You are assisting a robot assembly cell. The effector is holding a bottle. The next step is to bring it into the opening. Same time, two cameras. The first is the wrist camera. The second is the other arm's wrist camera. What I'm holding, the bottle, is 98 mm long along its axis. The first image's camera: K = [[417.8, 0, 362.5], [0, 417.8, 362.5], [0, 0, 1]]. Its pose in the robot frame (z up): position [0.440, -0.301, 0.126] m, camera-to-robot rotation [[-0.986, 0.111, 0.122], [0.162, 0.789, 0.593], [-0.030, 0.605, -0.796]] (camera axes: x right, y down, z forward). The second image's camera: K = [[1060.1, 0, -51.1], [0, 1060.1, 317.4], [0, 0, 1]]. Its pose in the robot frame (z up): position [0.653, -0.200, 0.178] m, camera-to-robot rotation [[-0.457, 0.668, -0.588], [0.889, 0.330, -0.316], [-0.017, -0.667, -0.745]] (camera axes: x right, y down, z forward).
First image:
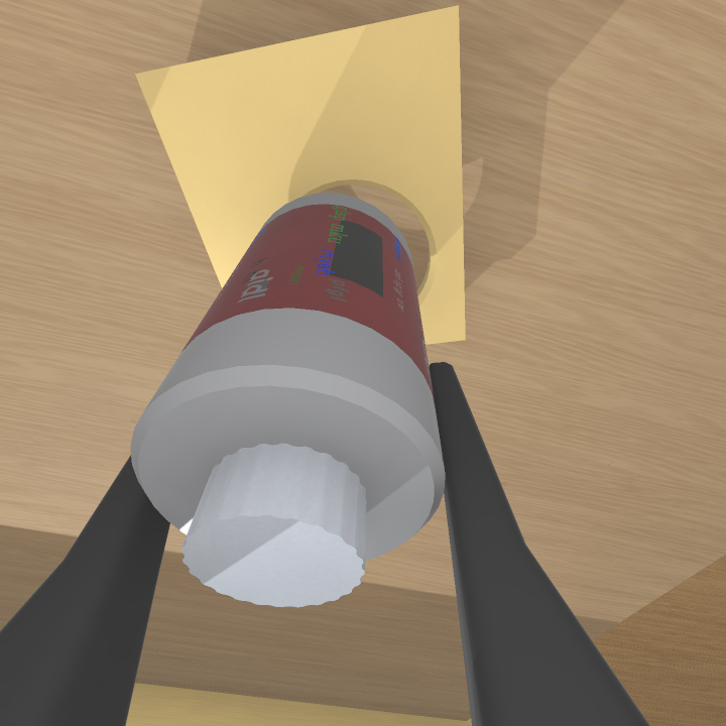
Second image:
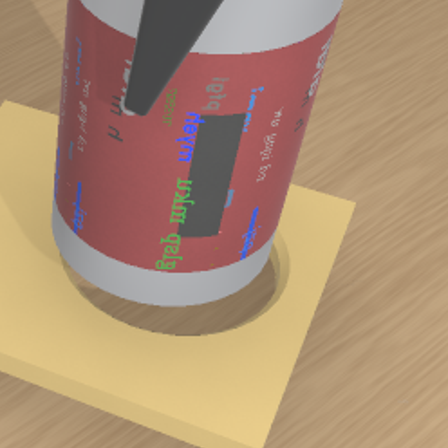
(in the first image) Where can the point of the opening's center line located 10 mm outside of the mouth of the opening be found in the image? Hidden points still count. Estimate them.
x=353, y=278
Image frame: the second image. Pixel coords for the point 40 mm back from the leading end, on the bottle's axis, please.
x=183, y=97
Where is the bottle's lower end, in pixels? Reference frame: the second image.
x=159, y=232
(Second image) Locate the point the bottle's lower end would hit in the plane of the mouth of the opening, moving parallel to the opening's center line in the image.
x=153, y=262
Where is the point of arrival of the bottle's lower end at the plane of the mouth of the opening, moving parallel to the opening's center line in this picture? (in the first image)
x=335, y=261
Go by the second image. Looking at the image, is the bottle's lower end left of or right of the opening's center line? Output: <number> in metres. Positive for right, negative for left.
-0.0042
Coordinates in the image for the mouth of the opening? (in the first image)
x=354, y=266
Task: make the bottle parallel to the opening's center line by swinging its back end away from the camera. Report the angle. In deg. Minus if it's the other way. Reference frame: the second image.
0
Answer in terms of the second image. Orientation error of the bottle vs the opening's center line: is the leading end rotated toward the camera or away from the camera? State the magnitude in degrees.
0°
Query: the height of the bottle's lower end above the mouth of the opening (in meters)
0.0104 m
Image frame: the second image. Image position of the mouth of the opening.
x=173, y=249
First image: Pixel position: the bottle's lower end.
x=332, y=273
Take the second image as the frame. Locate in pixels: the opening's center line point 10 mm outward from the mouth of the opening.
x=178, y=221
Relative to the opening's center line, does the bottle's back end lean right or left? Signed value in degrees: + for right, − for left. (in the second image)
0
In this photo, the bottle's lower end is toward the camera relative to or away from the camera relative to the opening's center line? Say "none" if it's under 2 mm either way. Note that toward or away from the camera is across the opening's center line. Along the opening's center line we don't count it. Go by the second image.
Toward
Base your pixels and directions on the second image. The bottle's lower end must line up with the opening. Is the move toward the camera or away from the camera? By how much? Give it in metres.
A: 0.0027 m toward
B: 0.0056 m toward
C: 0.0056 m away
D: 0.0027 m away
C
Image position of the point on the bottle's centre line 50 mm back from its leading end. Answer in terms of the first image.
x=314, y=365
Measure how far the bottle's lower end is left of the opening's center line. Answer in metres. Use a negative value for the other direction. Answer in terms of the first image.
+0.0069
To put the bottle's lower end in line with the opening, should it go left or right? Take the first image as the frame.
Right
